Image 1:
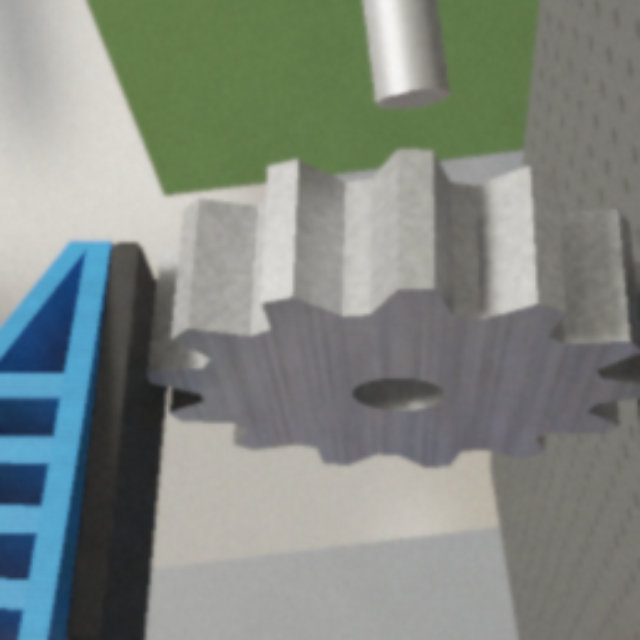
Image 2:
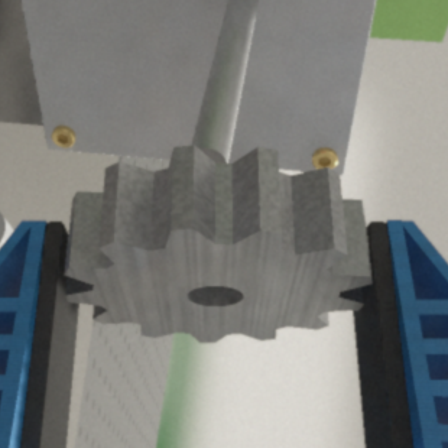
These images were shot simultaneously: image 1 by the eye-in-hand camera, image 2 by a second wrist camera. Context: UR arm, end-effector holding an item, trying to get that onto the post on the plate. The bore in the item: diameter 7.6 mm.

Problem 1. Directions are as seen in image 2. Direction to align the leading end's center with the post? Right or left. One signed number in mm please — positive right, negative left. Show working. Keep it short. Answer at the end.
Leading end at [215, 224], post at [207, 164]
Gap along the axis ≈ 14.8 mm
Pushed straight on, it lands at [227, 160]
Its miss has a component of 19.3 px right
Scale that way ≈ 6.42 px/mm
Offset = 19.3 / 6.42 = 3.0 mm
Answer: -3.0
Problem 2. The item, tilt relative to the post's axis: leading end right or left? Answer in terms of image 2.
left
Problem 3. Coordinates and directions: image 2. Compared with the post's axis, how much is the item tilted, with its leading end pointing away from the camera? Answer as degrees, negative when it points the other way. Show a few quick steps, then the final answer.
Leading end at [215, 224]
10 mm back along its center line: [215, 291]
If it were straight, that would be at [205, 276]
The difference has a component of 16.0 px away from the camera
At about 5.05 px/mm, that's 16.0 / 5.05 = 3.2 mm
Its rear end leans asin(3.2 / 10) = 19° that way, so its leading end points towards the camera
Answer: -19
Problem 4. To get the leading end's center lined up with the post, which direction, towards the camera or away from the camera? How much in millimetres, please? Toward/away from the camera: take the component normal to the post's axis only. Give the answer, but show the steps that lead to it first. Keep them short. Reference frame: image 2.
Image 2: leading end at [215, 224], post at [207, 164]
Image 1: leading end at [398, 275], post at [413, 98]
Let g be the gap along the axis, d the offset away from image 2's camera, and s the offset to the right in image 2
s ≈ 3.0 mm
In image 2 it looks 8.0 mm out along the axis: 0.63 g + 0.78 d - 0.02 s = 8.0
In image 1 it looks 14.6 mm out along the axis: 0.97 g - 0.23 d - 0.05 s = 14.6
Solving: g = 14.8 mm, d = -1.6 mm
Answer: away, 1.6 mm
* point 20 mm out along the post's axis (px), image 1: [444, 330]
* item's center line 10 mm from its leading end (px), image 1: [398, 385]
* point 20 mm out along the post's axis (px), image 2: [187, 254]
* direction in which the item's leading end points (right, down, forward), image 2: [0.03, -0.89, 0.45]
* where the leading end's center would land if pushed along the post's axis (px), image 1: [376, 107]
